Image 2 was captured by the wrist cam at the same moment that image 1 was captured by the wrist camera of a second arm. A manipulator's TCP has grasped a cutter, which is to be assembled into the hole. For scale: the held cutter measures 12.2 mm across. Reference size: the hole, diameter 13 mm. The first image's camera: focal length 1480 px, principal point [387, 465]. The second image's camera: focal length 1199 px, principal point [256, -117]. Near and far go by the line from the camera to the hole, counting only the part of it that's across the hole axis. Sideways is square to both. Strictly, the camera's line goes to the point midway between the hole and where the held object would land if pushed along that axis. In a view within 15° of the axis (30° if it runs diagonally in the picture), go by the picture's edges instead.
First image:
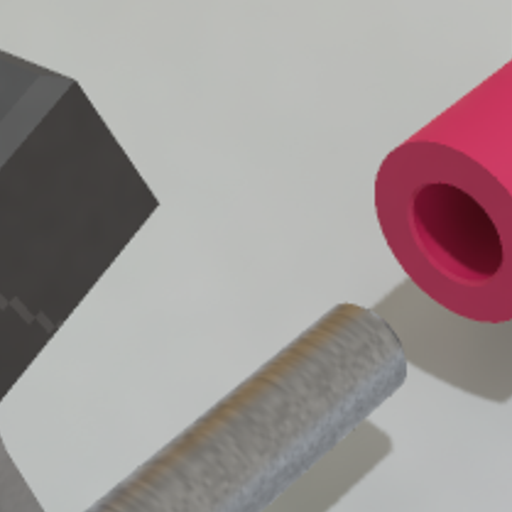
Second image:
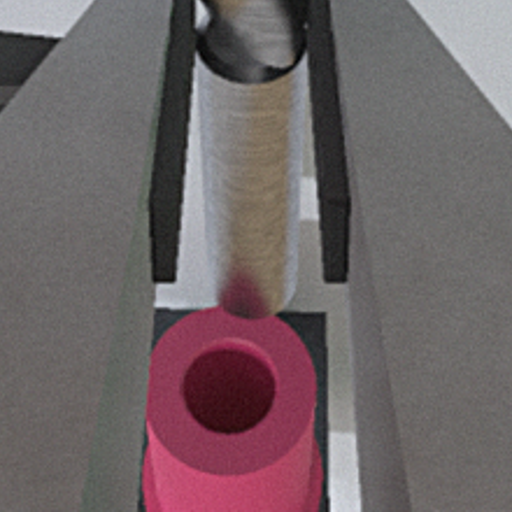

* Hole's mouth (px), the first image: [454, 234]
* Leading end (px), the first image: [372, 342]
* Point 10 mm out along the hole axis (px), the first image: [400, 279]
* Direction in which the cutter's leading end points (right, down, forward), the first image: [0.63, -0.59, 0.51]
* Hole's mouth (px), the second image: [229, 385]
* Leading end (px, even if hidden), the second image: [252, 281]
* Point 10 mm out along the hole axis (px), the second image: [228, 352]
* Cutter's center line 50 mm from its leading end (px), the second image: [251, 52]
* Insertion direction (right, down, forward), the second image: [0.00, 0.73, 0.69]
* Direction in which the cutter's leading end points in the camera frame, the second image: [0.00, 0.73, 0.69]
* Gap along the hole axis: 12.5 mm
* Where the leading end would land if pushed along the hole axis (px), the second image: [252, 325]
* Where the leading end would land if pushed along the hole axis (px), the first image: [437, 286]

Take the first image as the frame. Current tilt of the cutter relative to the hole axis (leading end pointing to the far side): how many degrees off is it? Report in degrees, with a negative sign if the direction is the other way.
0

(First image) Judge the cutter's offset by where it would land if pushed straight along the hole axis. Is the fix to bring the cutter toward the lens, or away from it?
Toward the lens, 8.8 mm.

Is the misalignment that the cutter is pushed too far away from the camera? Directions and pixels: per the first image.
Yes

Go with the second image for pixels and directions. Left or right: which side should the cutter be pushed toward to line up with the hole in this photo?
left

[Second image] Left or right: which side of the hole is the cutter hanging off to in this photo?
right
